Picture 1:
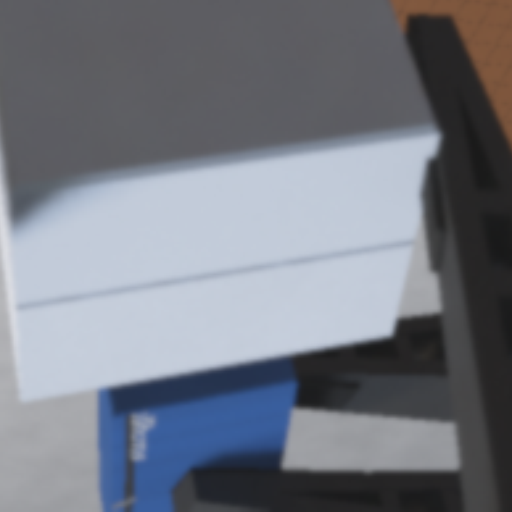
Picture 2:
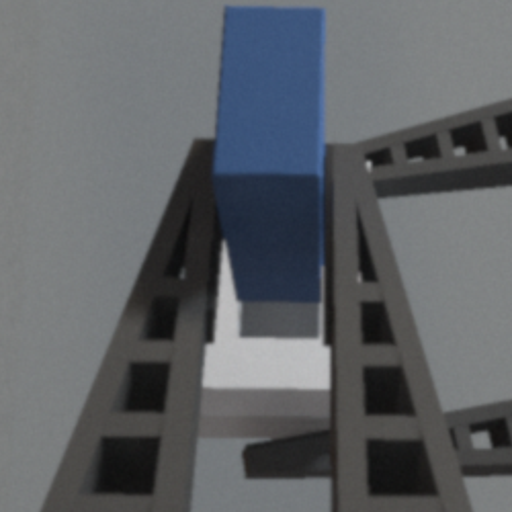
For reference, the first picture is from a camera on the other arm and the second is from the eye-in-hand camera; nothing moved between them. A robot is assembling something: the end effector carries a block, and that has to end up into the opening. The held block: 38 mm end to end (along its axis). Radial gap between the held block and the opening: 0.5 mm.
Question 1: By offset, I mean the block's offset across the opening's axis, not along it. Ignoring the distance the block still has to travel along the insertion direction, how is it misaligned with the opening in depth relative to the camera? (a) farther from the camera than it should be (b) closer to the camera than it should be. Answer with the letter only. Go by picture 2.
b
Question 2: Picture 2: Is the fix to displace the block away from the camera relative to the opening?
Yes
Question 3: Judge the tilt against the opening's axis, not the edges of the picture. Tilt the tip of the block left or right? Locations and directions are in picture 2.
Left
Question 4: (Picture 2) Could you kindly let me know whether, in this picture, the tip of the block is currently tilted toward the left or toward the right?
The tip is tilted toward the right.
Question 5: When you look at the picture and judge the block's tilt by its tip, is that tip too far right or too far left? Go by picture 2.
The tip is too far right.
